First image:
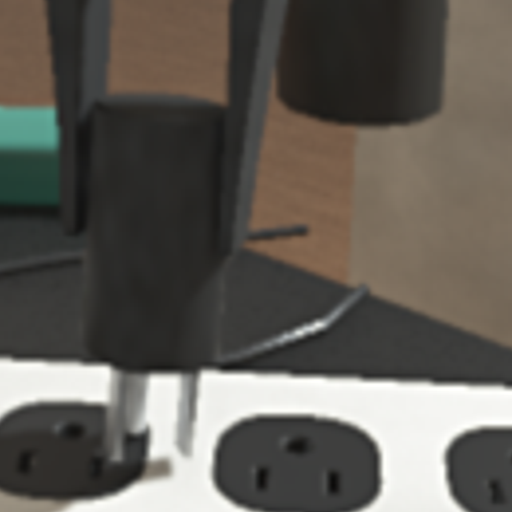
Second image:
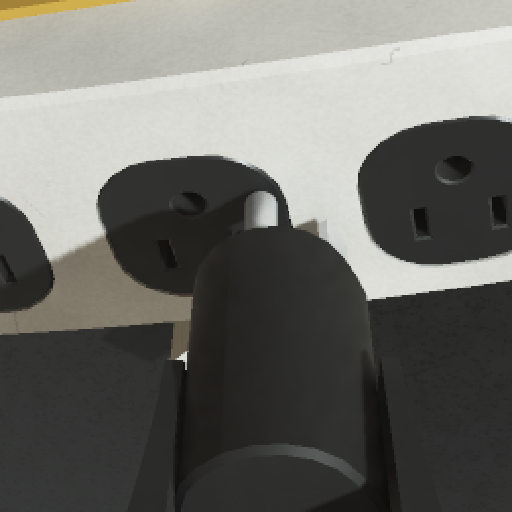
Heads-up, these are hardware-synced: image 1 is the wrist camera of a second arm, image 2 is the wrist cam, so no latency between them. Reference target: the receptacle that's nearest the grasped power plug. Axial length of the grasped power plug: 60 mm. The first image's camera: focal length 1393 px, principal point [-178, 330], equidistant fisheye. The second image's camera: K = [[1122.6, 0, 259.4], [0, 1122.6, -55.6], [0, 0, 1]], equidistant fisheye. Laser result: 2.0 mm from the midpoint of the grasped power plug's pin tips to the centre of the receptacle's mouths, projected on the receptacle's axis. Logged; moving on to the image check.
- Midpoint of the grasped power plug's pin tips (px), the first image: [140, 442]
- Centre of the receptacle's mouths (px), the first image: [65, 447]
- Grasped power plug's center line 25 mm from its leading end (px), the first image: [151, 307]
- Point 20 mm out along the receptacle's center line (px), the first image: [62, 350]
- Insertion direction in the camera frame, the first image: [0.11, 0.88, 0.47]
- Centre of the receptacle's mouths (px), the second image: [197, 230]
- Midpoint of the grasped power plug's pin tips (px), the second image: [280, 228]
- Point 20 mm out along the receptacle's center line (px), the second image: [189, 328]
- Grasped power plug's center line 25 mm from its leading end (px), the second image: [281, 331]
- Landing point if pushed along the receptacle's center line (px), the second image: [280, 219]
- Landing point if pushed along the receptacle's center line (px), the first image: [140, 451]
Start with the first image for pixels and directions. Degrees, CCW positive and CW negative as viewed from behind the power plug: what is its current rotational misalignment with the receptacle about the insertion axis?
20°
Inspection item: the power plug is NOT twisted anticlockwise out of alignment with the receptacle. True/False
False
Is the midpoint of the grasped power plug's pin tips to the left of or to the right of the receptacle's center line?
Right
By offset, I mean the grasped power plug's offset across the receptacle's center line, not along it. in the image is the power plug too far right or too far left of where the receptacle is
too far right
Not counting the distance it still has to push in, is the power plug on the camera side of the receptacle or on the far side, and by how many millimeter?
On the camera side, 2 mm.
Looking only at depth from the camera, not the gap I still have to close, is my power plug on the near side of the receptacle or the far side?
It's on the near side.
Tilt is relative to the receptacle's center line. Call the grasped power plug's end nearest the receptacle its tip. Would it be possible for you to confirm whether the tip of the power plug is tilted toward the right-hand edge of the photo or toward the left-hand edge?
It is tilted toward the left-hand edge.
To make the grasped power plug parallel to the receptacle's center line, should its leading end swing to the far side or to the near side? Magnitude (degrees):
10° to the far side
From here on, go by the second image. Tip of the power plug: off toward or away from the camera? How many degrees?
Away, 11°
